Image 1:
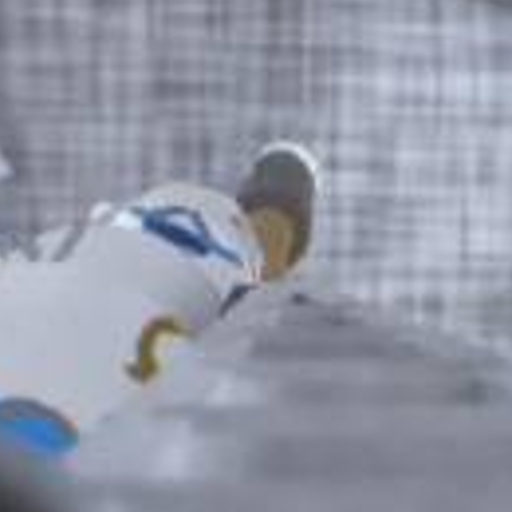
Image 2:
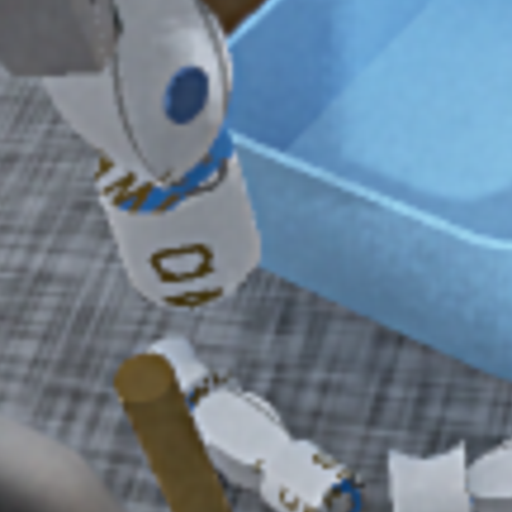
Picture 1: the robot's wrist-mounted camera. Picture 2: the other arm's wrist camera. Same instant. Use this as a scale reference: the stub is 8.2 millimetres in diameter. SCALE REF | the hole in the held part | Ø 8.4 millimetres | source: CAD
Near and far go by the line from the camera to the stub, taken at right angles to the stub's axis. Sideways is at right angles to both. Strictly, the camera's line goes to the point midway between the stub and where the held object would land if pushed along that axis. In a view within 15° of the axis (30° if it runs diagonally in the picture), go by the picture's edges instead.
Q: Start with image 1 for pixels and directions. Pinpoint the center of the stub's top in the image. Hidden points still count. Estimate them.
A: x=245, y=314

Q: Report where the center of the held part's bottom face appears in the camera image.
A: x=185, y=258

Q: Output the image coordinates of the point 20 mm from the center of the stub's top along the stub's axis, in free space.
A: x=233, y=354

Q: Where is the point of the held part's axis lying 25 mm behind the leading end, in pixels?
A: x=145, y=307

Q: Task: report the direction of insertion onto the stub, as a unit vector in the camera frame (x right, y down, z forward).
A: [-0.06, -0.15, 0.99]

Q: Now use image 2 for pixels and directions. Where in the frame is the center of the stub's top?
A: x=143, y=377

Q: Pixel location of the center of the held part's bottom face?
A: x=195, y=260

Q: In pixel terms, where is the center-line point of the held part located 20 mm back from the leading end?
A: x=156, y=136

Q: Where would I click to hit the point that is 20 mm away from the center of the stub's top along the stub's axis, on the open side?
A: x=100, y=274

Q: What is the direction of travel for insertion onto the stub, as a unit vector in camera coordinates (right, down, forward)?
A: [0.11, 0.69, 0.71]

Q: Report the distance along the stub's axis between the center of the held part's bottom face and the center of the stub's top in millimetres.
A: 18 mm

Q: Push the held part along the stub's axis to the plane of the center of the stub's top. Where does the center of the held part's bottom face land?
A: x=227, y=351

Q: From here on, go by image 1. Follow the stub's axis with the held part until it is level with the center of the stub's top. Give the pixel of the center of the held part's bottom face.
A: x=200, y=232

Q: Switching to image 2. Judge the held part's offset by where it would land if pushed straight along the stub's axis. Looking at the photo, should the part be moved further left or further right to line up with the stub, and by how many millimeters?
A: Further left, 11 mm
